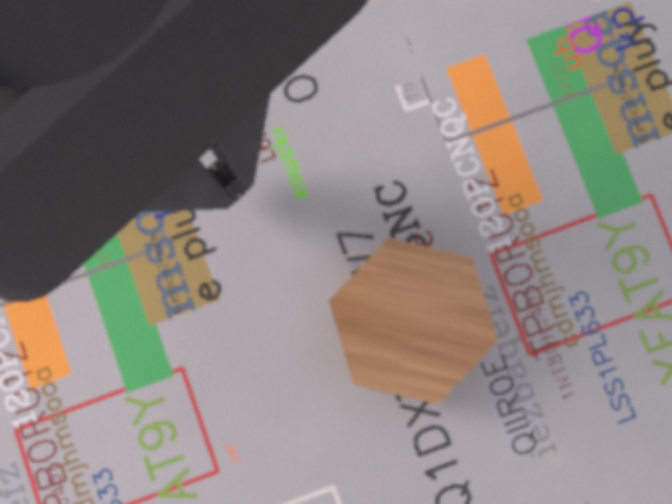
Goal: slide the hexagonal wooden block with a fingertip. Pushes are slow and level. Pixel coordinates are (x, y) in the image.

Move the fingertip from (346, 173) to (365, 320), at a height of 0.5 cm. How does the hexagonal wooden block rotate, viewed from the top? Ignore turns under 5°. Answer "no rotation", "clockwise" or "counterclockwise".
counterclockwise

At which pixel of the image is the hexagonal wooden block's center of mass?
(413, 322)
